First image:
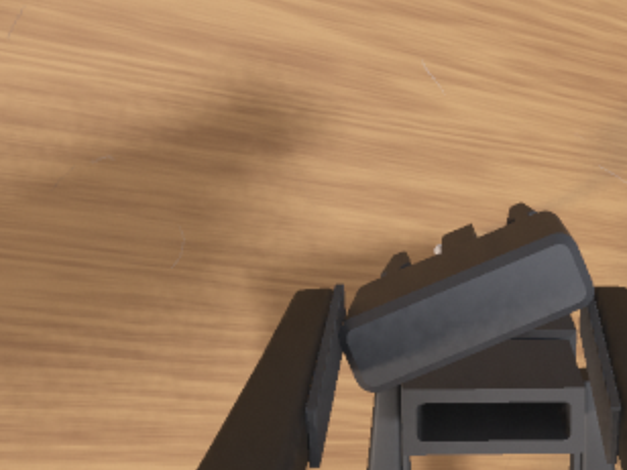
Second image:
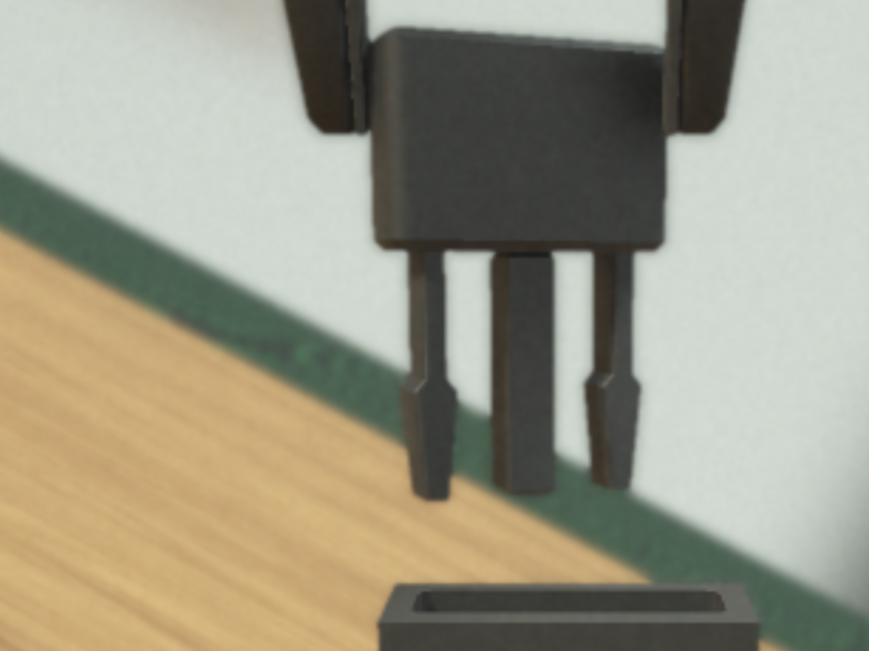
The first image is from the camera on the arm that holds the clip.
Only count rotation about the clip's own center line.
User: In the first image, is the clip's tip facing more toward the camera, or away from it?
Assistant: Away
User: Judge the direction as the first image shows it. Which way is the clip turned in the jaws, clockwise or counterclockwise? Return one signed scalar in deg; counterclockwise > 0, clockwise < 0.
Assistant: 22
